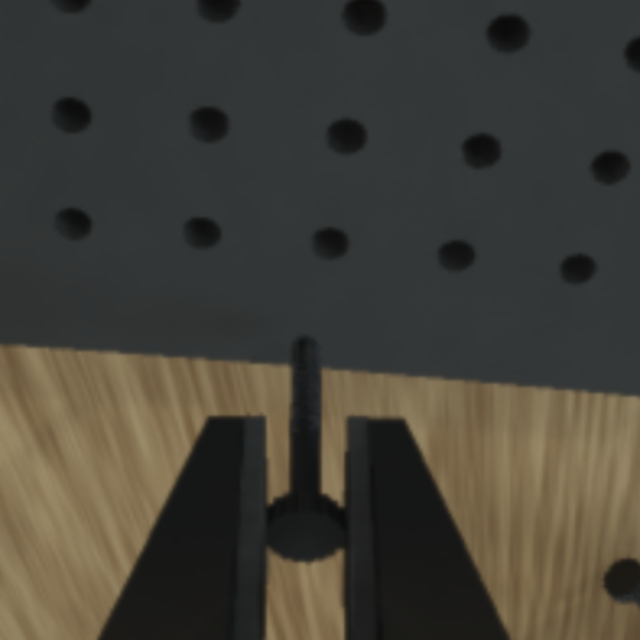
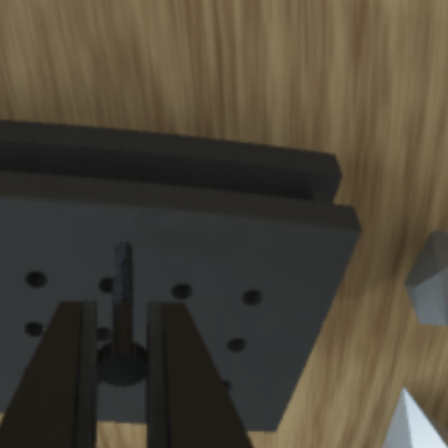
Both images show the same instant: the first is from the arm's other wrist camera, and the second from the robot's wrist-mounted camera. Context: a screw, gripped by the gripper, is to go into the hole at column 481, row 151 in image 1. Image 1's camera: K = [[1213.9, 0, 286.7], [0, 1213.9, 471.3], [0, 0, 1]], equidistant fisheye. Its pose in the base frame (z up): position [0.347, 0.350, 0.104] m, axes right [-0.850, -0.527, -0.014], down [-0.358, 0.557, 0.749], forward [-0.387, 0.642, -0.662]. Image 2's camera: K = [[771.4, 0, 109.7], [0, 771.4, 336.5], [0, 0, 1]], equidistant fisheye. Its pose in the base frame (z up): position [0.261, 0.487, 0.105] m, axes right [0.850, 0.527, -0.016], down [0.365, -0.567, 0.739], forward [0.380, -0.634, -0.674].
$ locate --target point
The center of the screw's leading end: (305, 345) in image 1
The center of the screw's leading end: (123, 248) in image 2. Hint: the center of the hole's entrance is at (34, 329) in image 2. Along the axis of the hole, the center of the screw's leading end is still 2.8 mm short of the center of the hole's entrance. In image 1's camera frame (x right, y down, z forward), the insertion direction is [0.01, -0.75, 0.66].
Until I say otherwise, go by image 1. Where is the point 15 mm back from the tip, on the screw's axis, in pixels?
(305, 455)

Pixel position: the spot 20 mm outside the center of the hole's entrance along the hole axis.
(508, 292)

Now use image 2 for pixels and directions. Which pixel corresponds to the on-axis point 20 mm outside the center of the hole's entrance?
(24, 419)

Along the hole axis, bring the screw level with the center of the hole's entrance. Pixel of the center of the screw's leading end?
(123, 236)

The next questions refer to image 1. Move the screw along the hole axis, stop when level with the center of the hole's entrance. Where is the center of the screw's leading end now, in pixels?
(306, 327)

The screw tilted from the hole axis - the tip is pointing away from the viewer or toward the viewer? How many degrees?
0 deg

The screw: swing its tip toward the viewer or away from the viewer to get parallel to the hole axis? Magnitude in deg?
0 deg

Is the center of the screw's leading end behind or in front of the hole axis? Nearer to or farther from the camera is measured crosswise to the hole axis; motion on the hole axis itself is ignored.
Behind

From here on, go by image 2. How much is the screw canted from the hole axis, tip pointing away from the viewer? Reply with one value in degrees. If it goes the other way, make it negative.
0

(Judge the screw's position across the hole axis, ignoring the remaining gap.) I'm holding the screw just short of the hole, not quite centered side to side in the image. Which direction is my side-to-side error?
Rightward.

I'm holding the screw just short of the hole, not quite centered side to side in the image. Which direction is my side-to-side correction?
Leftward.
